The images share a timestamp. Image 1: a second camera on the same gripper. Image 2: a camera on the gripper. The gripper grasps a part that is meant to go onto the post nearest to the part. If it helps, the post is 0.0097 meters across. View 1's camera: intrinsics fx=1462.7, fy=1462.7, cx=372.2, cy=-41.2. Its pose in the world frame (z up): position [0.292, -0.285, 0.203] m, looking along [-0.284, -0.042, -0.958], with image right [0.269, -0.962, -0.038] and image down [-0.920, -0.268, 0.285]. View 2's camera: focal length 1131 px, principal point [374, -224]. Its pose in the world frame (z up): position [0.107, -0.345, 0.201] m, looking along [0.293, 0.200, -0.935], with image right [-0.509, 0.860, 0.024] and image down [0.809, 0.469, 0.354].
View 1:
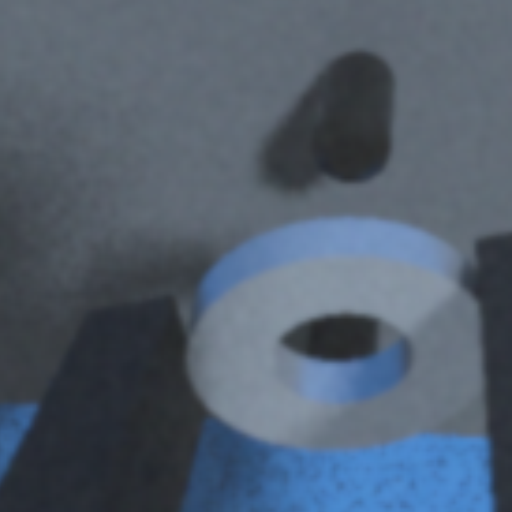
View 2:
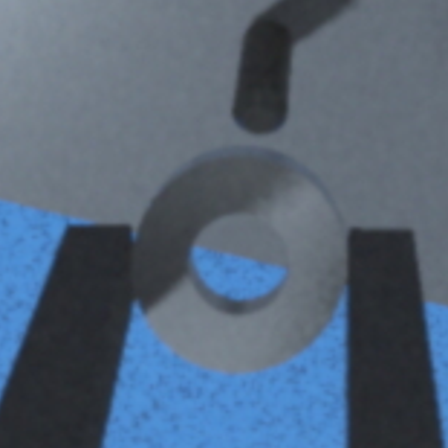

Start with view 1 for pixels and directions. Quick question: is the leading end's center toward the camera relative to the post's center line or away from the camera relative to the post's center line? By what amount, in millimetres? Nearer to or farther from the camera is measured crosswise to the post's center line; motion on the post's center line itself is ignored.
Away, 3 mm
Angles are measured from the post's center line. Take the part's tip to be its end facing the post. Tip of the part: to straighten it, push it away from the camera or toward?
Away
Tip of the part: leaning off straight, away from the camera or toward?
Toward
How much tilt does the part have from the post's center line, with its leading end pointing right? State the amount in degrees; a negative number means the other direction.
-7
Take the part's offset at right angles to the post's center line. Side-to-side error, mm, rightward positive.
1 mm
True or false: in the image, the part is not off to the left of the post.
True
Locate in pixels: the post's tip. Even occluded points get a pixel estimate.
[350, 154]
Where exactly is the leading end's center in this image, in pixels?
[340, 318]
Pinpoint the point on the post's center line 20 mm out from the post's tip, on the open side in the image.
[340, 231]
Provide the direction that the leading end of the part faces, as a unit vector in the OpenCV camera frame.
[-0.06, -0.60, 0.79]
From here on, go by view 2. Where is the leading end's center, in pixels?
[242, 250]
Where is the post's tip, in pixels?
[259, 119]
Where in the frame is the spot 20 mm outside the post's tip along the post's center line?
[249, 203]
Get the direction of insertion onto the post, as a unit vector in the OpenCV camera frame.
[-0.02, -0.35, 0.93]
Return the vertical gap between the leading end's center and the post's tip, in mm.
33 mm
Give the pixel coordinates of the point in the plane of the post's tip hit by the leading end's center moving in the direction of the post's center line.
[259, 104]
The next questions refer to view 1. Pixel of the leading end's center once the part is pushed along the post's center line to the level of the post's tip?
[356, 176]
